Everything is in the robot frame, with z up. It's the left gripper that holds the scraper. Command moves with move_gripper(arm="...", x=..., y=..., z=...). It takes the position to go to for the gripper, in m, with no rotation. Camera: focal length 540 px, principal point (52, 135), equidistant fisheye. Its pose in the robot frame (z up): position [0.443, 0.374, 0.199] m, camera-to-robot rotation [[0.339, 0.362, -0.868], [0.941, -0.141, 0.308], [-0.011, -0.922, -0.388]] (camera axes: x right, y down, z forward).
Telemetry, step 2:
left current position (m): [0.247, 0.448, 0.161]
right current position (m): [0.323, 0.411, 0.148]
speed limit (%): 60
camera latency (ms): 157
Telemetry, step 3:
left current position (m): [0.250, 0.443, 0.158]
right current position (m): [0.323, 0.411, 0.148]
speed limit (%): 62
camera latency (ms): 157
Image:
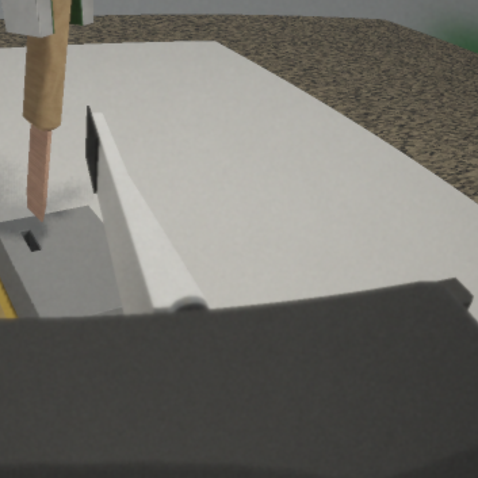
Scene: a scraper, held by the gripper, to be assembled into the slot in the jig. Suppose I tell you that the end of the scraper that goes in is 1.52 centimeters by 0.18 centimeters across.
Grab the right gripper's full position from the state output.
[0.323, 0.411, 0.148]
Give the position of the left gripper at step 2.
[0.247, 0.448, 0.161]
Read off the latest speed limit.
62%
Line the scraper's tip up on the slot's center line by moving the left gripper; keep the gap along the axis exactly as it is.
move_gripper(arm="left", x=0.244, y=0.442, z=0.158)
